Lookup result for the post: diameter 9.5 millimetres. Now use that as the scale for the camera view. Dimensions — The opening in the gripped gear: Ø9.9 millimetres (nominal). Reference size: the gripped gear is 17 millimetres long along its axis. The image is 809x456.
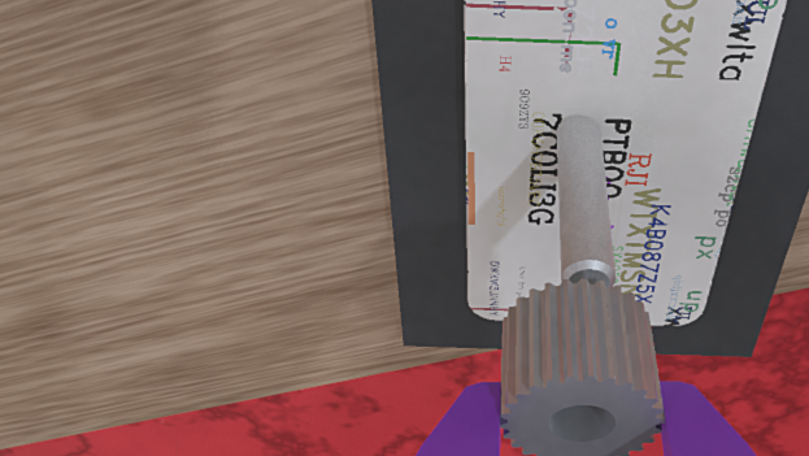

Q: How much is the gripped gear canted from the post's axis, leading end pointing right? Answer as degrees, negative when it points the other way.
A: -0.6
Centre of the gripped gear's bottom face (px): x=576, y=326
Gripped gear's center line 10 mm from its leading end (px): x=579, y=380
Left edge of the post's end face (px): x=567, y=284
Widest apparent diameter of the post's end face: 43 px
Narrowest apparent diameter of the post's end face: 28 px
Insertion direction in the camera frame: [0.01, -0.60, 0.80]
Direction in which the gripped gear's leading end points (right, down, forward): [0.00, -0.62, 0.79]
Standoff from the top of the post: 9.0 mm
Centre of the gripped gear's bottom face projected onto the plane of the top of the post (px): x=574, y=284
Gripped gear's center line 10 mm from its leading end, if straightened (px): x=578, y=380
